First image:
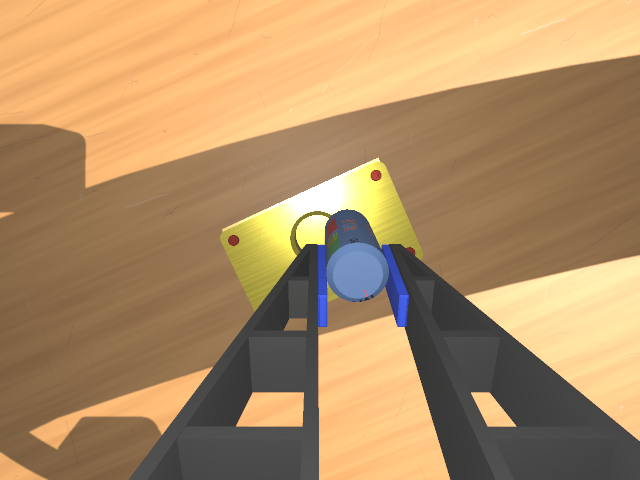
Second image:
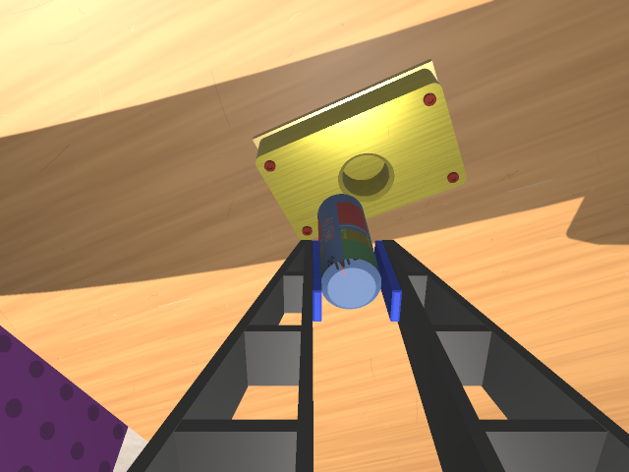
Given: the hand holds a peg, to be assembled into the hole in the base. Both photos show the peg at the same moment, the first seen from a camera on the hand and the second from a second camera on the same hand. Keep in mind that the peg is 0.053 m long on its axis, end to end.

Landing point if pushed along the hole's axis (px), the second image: [338, 188]
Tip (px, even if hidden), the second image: [340, 213]
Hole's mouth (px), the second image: [366, 178]
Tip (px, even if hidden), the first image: [347, 230]
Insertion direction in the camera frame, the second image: [0.00, -0.61, 0.79]
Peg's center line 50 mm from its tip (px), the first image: [357, 272]
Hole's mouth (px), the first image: [317, 238]
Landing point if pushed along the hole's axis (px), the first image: [344, 227]

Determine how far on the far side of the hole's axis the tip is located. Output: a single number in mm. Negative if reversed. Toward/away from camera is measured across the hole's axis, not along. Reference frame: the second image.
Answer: 2.8

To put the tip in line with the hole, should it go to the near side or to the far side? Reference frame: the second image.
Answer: Near side

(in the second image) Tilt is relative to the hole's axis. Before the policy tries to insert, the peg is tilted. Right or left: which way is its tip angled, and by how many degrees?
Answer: Left, 2.0 degrees

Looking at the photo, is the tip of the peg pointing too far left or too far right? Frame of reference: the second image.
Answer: It's pointing too far left.
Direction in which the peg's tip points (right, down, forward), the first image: [0.01, -0.26, 0.96]
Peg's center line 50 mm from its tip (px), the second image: [350, 283]

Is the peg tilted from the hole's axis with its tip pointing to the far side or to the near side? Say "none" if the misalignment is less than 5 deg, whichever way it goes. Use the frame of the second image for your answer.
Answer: Far side
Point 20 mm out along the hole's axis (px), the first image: [317, 243]
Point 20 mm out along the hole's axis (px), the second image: [371, 204]
